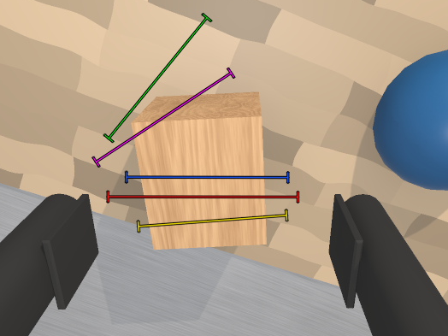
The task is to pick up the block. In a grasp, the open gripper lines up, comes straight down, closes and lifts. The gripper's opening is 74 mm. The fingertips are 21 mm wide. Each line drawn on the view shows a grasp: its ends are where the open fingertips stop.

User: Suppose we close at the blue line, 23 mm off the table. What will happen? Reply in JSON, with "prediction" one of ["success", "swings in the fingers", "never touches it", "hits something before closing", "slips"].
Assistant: {"prediction": "success"}
